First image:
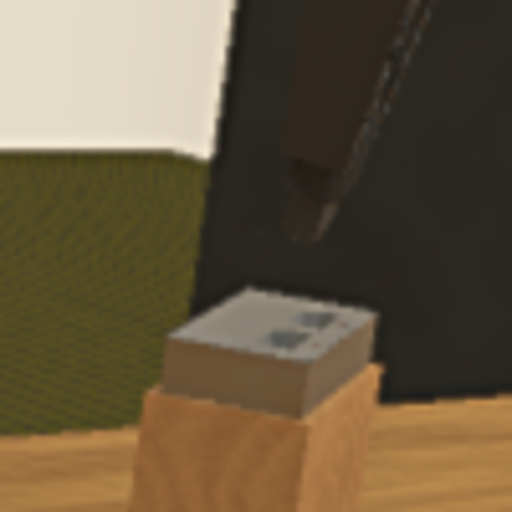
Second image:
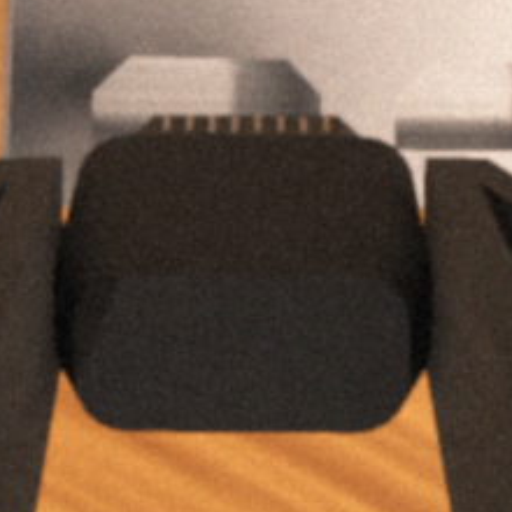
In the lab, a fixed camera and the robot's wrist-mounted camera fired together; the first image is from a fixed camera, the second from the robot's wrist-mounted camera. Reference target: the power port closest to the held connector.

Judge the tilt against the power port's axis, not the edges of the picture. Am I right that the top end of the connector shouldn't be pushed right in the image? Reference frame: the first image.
Yes
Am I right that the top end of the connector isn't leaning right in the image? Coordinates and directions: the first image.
No
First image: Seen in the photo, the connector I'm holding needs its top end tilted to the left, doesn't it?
Yes
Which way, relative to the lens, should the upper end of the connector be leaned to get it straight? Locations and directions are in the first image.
Away from the lens
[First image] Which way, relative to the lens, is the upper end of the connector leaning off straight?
Toward the lens
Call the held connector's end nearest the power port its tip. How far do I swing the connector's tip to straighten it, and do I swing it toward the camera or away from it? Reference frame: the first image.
11°, toward the camera
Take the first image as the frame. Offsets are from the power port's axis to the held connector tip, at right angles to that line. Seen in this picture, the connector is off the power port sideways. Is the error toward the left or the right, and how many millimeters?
Toward the right, 1 mm
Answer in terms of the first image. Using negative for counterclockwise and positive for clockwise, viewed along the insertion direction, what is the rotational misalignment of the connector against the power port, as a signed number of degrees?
-3°
